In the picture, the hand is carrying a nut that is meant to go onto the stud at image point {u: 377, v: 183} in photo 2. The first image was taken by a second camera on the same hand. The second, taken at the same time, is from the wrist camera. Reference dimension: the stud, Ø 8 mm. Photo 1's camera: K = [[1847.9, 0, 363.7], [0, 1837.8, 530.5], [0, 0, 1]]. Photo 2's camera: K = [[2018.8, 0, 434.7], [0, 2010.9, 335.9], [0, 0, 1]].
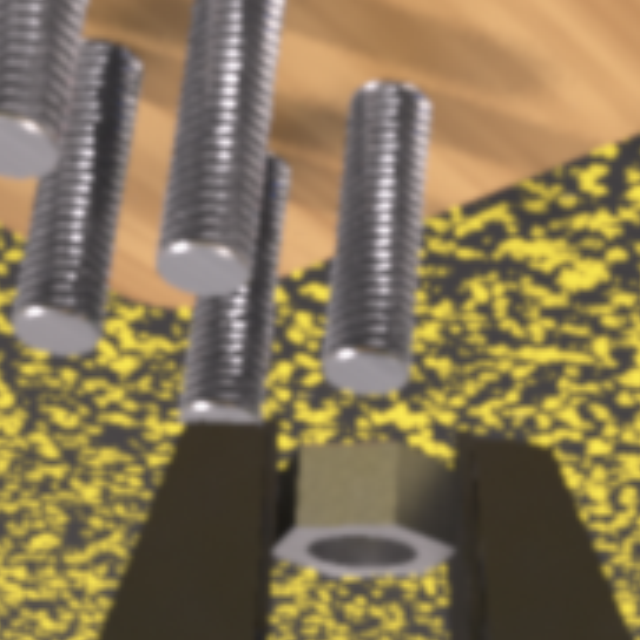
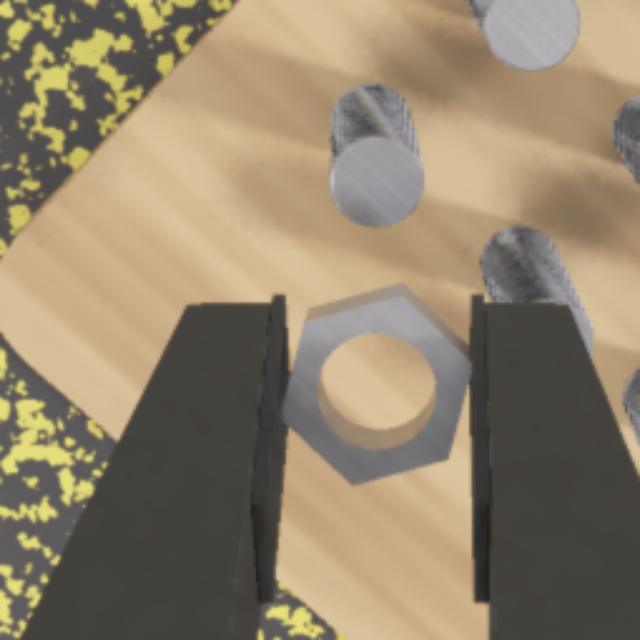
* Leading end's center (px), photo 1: [365, 469]
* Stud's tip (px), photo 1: [365, 374]
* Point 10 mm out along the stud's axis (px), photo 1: [356, 477]
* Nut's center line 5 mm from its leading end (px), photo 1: [363, 530]
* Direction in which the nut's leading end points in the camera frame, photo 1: [0.04, -0.95, 0.31]
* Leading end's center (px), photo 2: [379, 373]
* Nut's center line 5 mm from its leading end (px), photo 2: [377, 386]
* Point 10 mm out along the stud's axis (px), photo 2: [379, 209]
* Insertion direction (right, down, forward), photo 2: [-0.05, -0.27, 0.96]
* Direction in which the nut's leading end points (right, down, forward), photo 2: [0.00, -0.18, 0.98]
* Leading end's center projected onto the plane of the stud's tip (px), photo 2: [375, 321]
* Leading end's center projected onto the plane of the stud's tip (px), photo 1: [380, 307]
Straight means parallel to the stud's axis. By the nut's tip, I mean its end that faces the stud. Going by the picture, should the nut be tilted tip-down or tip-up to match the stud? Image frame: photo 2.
tip-up
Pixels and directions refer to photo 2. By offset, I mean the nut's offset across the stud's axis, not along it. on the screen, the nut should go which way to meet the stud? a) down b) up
b
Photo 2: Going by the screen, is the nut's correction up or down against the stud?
The correction is up on the screen.
